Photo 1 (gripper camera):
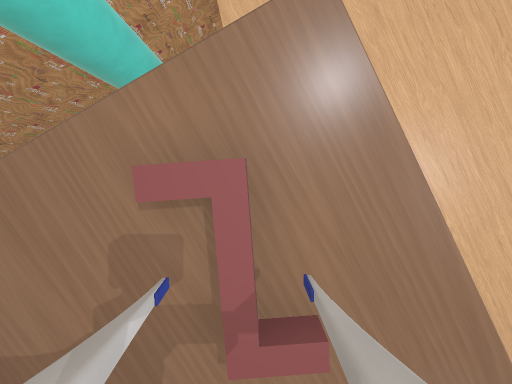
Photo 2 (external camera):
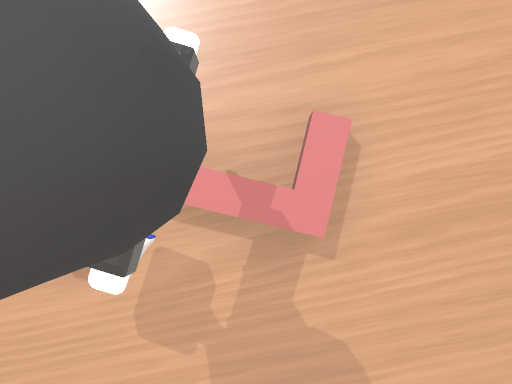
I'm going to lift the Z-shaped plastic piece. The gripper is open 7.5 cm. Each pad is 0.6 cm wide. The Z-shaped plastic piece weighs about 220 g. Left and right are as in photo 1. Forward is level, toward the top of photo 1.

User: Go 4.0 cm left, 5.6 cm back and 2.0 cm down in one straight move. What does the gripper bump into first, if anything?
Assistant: Nothing
